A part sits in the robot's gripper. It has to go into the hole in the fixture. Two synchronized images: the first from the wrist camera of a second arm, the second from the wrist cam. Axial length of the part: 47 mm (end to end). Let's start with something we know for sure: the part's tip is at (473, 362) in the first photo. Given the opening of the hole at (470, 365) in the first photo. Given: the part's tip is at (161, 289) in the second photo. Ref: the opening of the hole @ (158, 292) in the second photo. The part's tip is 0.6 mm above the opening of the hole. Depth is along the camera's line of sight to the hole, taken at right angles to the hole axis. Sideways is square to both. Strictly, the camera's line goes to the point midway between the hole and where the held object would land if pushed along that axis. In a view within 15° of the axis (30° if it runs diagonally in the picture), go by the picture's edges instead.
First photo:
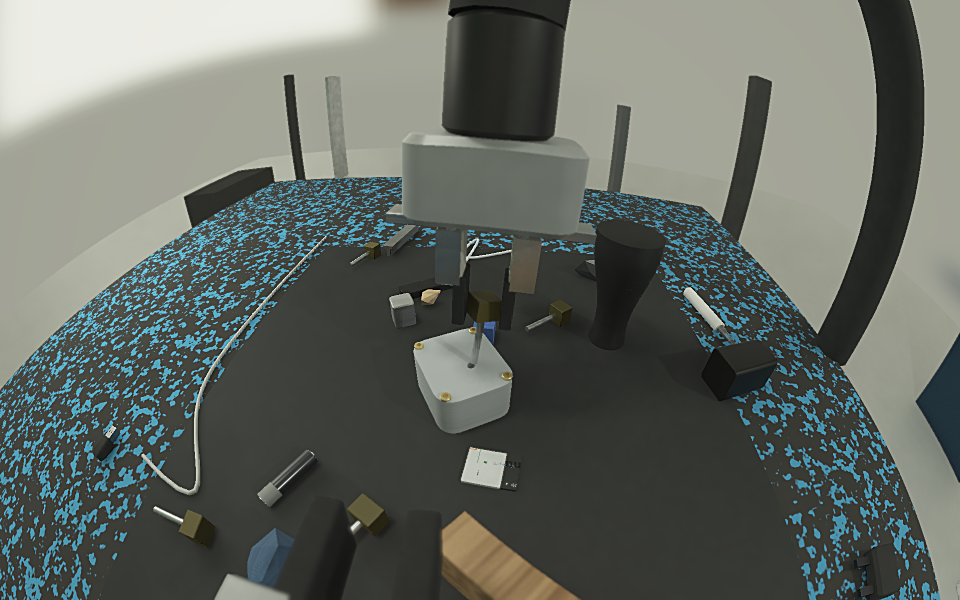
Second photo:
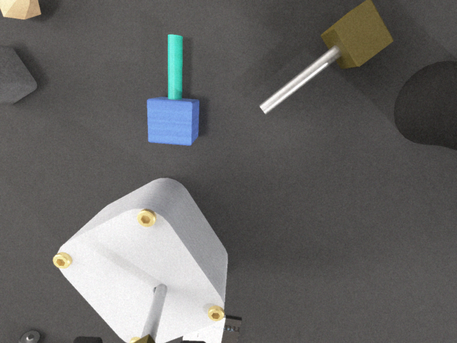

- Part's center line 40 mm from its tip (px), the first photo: (483, 306)
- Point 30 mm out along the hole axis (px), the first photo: (470, 328)
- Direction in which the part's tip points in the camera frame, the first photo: [-0.16, 0.90, 0.41]
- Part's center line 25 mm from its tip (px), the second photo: (147, 341)
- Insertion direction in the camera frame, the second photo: [0.05, -0.33, 0.94]
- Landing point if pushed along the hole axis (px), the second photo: (162, 287)
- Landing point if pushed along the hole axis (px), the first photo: (473, 362)

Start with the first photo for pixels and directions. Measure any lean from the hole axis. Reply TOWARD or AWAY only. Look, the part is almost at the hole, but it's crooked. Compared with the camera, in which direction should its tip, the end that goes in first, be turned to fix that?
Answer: AWAY

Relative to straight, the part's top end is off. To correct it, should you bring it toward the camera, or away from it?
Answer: toward

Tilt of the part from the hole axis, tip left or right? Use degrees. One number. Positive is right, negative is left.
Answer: -9

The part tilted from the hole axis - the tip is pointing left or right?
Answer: Left

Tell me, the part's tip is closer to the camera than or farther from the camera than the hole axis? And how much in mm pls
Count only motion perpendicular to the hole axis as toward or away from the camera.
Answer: Farther, 2 mm

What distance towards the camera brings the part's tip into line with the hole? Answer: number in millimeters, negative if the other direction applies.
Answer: 2
